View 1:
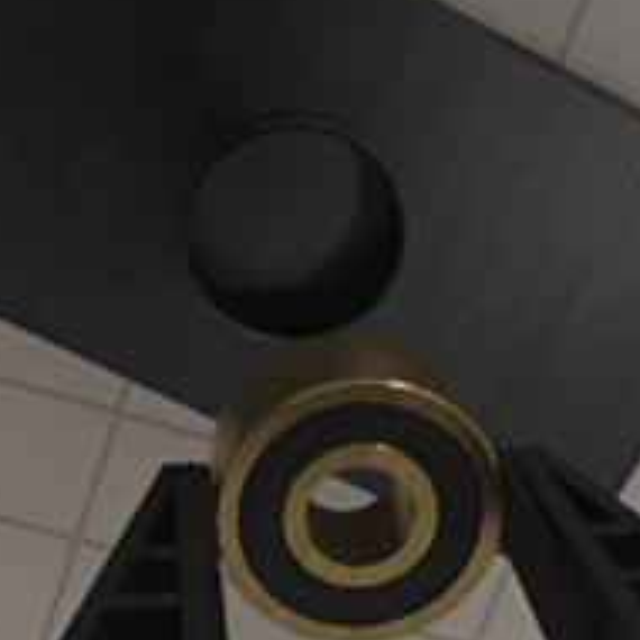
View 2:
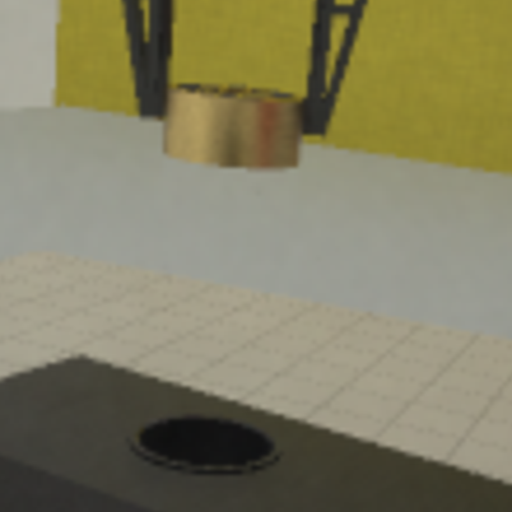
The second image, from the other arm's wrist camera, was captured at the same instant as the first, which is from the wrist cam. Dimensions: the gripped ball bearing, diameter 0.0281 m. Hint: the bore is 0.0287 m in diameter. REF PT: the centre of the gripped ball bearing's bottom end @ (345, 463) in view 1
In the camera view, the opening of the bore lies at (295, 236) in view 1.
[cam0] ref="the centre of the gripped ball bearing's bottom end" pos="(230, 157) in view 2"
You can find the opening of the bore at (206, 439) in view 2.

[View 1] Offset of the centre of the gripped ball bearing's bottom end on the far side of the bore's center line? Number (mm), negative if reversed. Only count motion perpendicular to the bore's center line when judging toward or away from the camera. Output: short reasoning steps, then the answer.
View 1: leading end at (345, 463), bore at (295, 236)
View 2: leading end at (230, 157), bore at (206, 439)
Let g be the gap along the axis, d the offset away from view 1's camera, and s the offset to the right in view 1
s ≈ -1.8 mm
In view 1 it looks 23.7 mm out along the axis: 0.28 g + 0.96 d + 0.01 s = 23.7
In view 2 it looks 57.8 mm out along the axis: 0.93 g + 0.36 d - 0.07 s = 57.8
Solving: g = 59.1 mm, d = 7.5 mm
Final answer: 7.5
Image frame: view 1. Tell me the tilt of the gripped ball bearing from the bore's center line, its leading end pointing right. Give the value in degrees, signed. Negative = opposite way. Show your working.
Leading end at (345, 463)
10 mm back along its center line: (356, 502)
If it were straight, that would be at (356, 502)
The difference has a component of 0.0 px left
At about 10.23 px/mm, that's 0.0 / 10.23 = 0.0 mm
Its back end leans asin(0.0 / 10) = 0° that way
Final answer: 0
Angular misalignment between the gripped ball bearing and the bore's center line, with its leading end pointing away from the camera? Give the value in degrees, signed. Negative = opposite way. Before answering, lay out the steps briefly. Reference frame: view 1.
If it were straight, the gripped ball bearing would be seen about 24° from end-on
It's seen about 24° from end-on
Its back end leans 24 - 24 = 0°
Final answer: 0
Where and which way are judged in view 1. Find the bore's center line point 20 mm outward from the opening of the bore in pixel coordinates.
(308, 281)
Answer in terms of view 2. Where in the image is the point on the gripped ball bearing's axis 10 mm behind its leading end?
(234, 108)
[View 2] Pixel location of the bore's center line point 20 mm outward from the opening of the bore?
(213, 350)
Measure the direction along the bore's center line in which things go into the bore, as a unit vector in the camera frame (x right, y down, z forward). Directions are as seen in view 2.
[-0.09, 0.95, 0.30]
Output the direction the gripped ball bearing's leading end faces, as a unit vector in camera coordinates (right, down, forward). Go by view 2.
[-0.09, 0.95, 0.30]
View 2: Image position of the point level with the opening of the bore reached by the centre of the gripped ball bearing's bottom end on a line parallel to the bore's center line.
(208, 427)
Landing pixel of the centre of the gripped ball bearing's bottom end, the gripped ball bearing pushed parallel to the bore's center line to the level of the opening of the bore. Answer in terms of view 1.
(296, 290)
